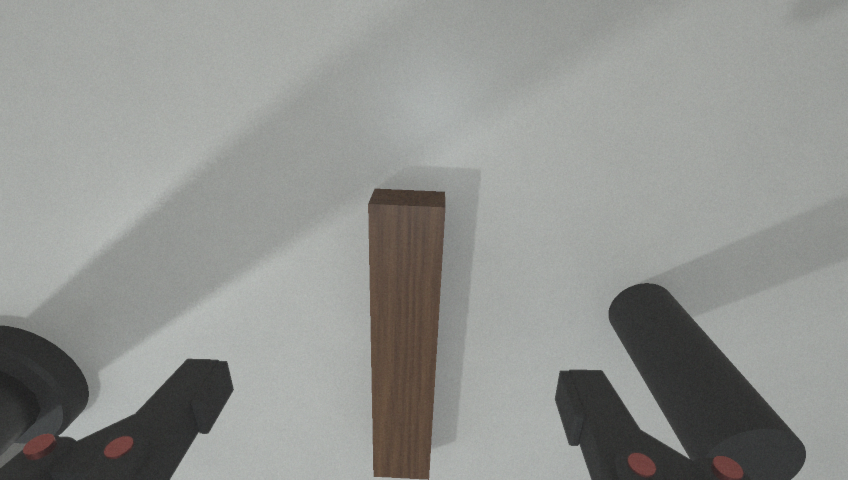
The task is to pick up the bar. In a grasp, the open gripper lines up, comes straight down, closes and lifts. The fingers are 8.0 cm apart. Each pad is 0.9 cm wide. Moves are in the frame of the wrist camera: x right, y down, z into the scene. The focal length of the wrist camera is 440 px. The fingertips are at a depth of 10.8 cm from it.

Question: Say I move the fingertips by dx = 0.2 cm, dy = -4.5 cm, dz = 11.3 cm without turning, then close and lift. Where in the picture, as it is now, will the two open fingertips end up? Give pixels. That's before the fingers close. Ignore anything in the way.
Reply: [332, 217] and [491, 220]

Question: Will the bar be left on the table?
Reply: Yes

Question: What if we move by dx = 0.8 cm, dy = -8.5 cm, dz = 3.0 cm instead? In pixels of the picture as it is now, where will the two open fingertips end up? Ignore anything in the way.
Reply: [299, 76] and [554, 78]

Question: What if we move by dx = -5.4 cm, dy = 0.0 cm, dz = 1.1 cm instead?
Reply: [53, 362] and [344, 370]

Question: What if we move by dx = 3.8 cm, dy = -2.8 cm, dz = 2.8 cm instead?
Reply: [393, 257] and [654, 263]

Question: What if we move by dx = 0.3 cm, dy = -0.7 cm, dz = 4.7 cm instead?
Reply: [298, 315] and [524, 320]

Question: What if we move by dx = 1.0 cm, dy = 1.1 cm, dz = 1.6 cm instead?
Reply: [292, 396] and [575, 405]

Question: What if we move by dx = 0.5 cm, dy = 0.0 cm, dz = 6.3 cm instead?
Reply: [314, 325] and [519, 330]

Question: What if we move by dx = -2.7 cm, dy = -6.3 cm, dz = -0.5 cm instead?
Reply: [108, 114] and [447, 118]

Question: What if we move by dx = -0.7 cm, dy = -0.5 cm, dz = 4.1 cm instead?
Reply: [263, 323] and [498, 329]
